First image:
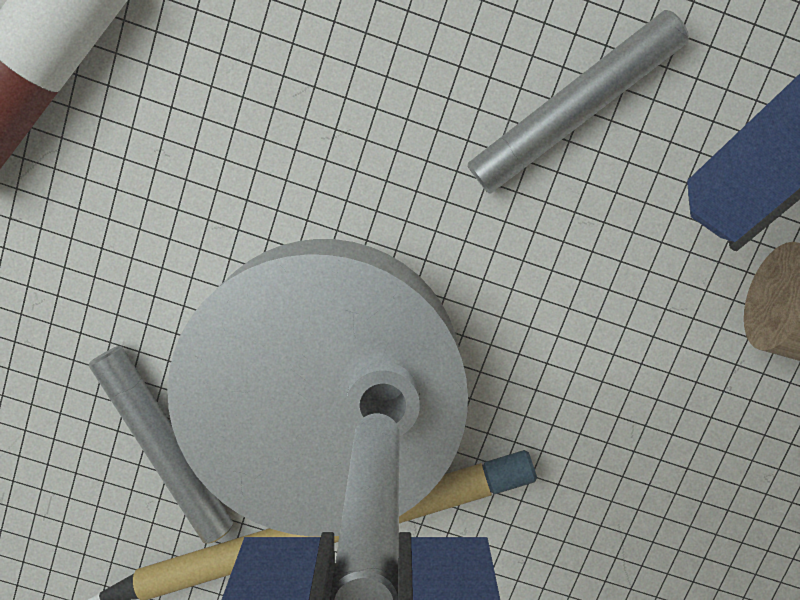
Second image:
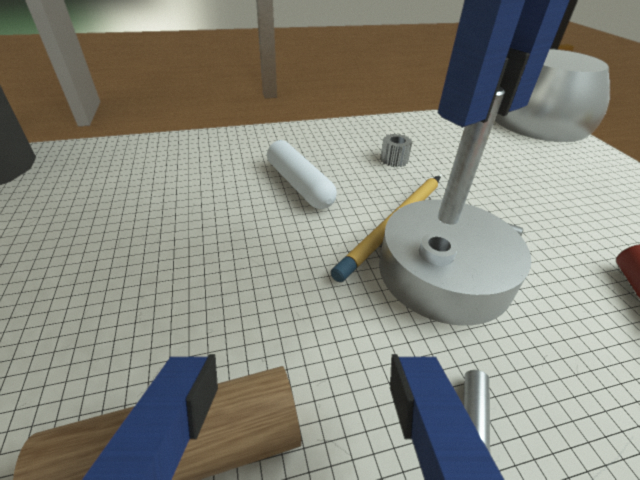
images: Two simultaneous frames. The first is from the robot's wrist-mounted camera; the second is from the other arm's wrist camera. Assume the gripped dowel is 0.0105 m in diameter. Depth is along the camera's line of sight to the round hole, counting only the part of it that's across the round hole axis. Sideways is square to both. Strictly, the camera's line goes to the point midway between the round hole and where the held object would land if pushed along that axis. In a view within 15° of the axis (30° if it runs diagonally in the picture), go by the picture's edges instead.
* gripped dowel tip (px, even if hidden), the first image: x=377, y=433
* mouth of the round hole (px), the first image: x=382, y=405
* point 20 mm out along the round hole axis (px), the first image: x=380, y=438
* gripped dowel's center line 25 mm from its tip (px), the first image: x=373, y=483
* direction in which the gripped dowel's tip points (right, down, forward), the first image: [0.00, -0.23, 0.97]
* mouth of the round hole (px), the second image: x=439, y=244
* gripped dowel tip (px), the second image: x=447, y=218
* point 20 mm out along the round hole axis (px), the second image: x=449, y=213
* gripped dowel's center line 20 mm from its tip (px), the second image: x=458, y=185
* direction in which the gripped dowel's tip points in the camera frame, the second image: [-0.03, 0.75, 0.66]
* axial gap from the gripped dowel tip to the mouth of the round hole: 16 mm
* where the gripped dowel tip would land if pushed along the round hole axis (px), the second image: x=440, y=242
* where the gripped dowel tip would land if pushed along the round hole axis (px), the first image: x=379, y=407
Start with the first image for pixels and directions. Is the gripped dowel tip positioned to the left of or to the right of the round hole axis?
left
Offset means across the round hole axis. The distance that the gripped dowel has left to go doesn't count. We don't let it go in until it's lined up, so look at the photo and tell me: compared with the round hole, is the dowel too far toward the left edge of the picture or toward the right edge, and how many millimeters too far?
Toward the left edge, 1 mm
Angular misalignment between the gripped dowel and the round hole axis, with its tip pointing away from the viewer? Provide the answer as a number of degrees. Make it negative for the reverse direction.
0.2
